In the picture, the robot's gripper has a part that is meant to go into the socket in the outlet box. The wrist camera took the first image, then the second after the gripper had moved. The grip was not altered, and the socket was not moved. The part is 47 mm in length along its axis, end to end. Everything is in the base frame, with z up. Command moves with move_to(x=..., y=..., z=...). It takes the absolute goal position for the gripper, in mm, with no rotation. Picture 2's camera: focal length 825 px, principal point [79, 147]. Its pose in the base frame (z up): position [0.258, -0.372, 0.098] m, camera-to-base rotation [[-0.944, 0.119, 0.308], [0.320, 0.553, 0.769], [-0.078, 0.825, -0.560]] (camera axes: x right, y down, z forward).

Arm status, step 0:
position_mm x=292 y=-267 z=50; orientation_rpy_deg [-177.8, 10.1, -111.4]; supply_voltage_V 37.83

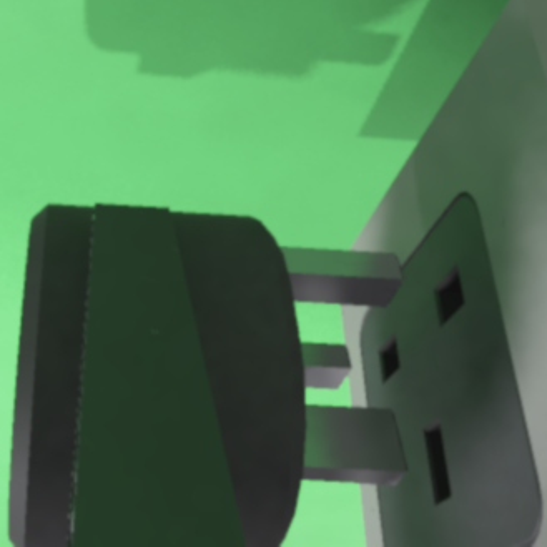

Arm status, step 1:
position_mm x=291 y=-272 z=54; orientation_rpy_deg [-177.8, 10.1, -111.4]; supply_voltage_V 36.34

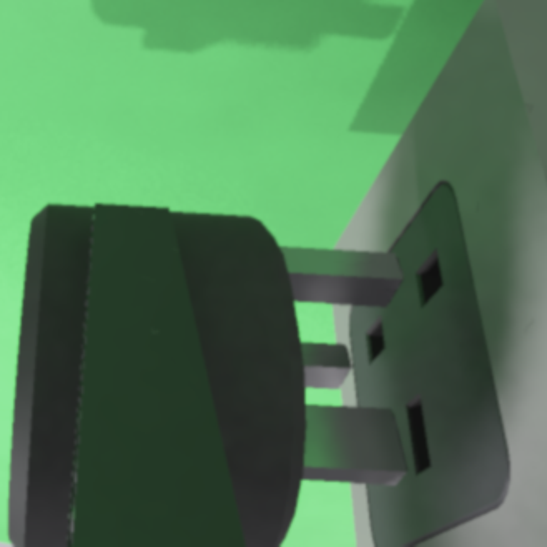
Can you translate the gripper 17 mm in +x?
move_to(x=308, y=-272, z=54)
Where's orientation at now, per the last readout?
[-177.8, 10.1, -111.4]
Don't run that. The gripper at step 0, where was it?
x=292 y=-267 z=50
